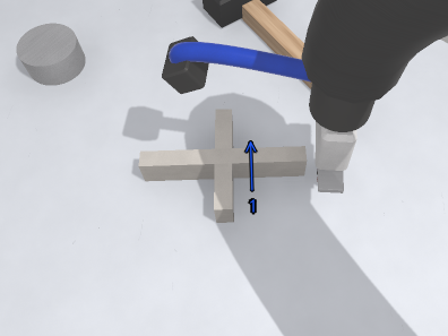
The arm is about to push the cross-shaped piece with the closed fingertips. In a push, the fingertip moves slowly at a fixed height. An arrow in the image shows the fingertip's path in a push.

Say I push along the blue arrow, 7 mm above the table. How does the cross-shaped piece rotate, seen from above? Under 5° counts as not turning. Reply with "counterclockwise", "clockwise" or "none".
counterclockwise
